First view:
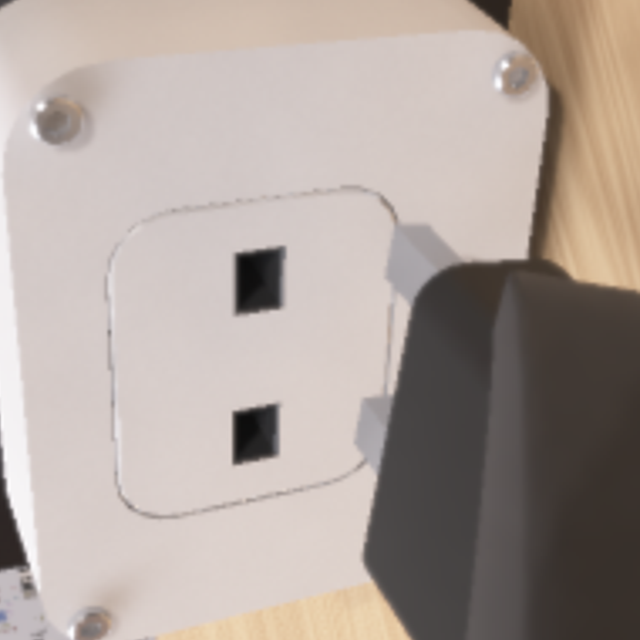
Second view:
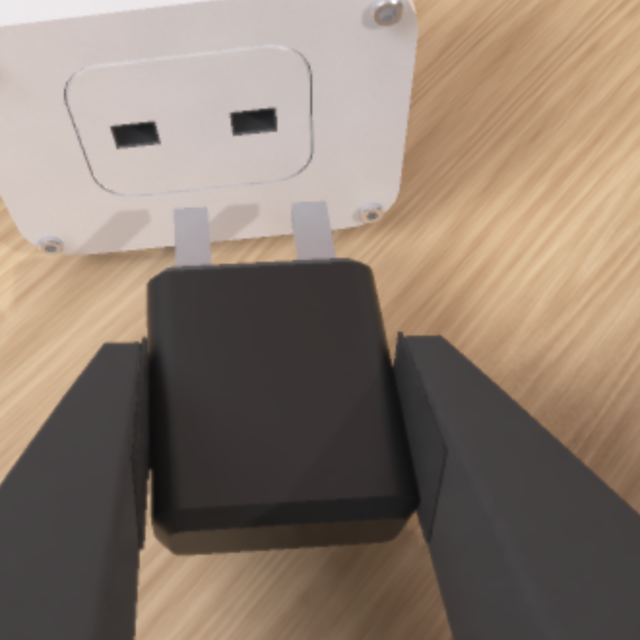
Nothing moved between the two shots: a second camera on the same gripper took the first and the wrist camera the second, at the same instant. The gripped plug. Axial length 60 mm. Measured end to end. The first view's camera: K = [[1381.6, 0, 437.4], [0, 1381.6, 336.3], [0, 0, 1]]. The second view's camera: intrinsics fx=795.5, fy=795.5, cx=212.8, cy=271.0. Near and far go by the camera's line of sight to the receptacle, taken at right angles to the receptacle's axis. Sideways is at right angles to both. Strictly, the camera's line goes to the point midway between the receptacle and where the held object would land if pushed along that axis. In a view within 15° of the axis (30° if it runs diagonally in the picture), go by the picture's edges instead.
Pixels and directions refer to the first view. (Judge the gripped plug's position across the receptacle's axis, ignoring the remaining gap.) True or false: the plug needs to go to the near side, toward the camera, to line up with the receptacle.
False
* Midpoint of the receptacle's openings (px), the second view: (194, 128)
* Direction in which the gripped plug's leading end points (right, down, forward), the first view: [-0.44, -0.51, 0.74]
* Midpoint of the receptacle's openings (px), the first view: (257, 360)
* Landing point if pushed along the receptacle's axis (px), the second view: (245, 164)
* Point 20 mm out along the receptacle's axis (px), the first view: (317, 460)
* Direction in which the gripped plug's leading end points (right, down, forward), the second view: [-0.06, -0.83, 0.55]
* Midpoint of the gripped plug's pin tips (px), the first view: (387, 335)

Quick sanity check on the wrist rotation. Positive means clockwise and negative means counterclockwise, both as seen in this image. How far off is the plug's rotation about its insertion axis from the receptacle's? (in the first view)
7°

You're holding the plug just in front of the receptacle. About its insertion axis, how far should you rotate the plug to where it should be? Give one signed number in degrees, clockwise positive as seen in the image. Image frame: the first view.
-7°
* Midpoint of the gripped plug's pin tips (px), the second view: (249, 209)
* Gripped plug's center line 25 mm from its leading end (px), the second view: (262, 325)

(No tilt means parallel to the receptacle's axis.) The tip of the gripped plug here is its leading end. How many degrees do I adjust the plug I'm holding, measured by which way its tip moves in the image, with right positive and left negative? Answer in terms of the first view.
2°

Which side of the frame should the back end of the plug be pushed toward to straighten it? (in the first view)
Left
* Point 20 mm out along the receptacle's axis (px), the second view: (197, 213)

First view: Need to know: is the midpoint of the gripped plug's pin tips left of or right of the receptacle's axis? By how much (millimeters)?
Right, 14.0 mm

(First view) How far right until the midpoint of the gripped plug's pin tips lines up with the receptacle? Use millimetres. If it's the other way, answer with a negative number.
-14.0
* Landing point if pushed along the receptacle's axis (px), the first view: (350, 285)

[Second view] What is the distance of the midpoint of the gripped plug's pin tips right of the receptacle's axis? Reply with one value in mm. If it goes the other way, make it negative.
9.2
